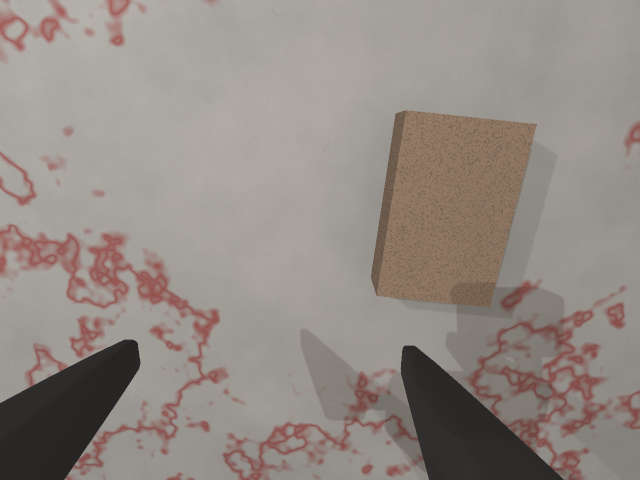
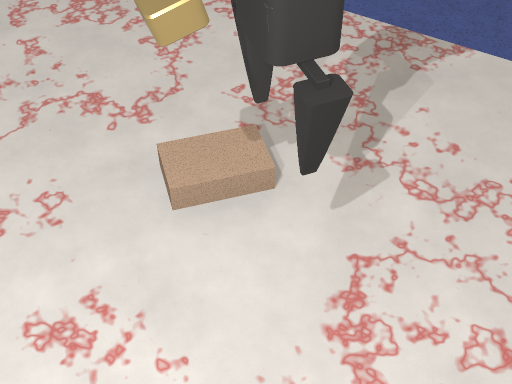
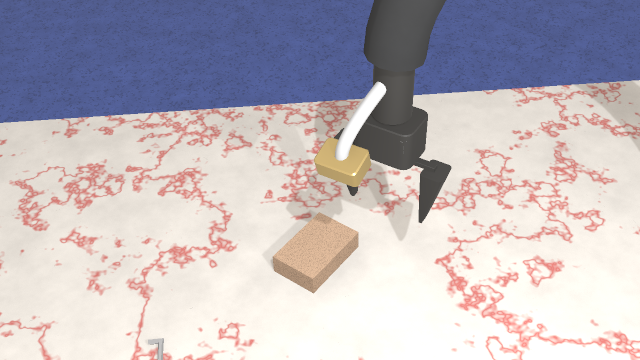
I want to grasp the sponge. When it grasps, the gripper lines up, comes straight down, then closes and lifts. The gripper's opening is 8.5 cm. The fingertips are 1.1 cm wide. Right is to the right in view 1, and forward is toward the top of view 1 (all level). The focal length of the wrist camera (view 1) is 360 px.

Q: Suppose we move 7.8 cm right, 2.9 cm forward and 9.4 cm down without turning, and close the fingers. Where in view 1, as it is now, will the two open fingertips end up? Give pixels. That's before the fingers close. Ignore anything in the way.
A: [358, 208] and [514, 210]

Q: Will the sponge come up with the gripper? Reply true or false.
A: true

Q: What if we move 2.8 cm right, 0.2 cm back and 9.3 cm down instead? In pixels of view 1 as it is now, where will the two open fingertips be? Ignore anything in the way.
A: [269, 262] and [418, 264]

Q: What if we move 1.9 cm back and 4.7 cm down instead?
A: [195, 329] and [378, 333]

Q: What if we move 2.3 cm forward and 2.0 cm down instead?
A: [157, 265] and [394, 270]

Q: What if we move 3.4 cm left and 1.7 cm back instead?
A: [48, 396] and [298, 402]
